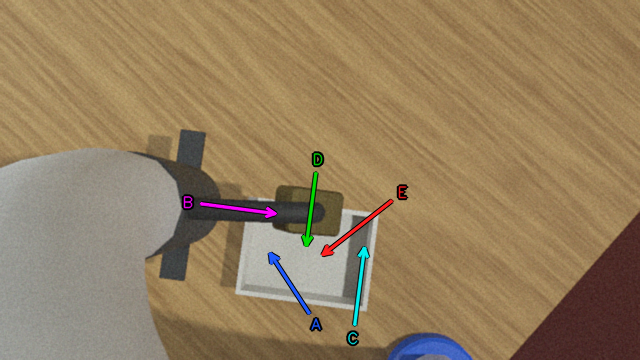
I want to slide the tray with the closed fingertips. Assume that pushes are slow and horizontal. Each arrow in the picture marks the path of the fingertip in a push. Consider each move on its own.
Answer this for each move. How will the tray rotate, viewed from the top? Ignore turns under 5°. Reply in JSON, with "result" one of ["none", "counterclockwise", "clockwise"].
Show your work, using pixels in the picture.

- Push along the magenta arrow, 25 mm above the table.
Center of mass: [307, 250]
Path: [201, 203] to [274, 213]
Looking along the push, its line passes 32 mm left of the center of mass.
Pushing on the left turns it clockwise.
Answer: {"result": "clockwise"}

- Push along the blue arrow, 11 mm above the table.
Center of mass: [307, 250]
Path: [309, 313] to [270, 254]
Looking along the push, its line passes 32 mm left of the center of mass.
Pushing on the left turns it clockwise.
Answer: {"result": "clockwise"}
